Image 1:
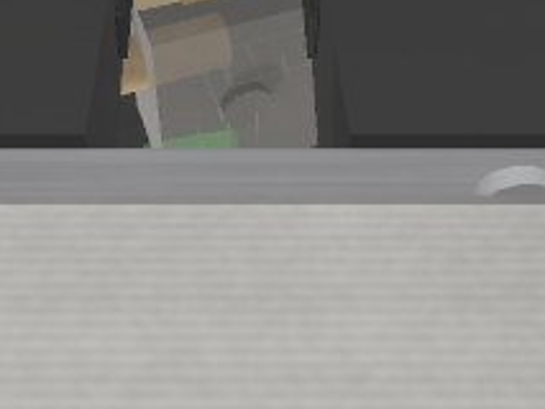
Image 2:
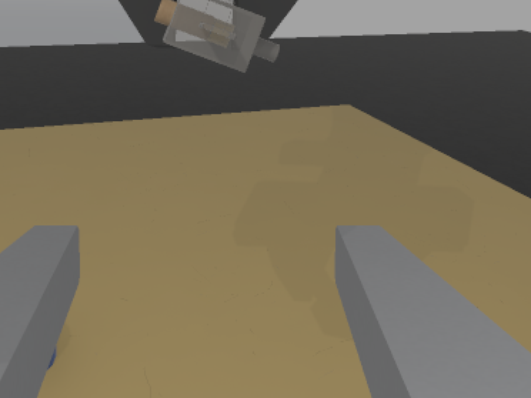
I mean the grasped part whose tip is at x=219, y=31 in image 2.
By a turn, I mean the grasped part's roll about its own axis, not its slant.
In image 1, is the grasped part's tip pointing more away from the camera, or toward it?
away
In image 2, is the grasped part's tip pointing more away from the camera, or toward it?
toward
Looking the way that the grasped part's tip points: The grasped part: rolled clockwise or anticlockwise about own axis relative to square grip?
anticlockwise
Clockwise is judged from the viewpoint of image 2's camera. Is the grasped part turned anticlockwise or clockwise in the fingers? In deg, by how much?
19° clockwise
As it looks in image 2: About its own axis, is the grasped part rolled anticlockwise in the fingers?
no
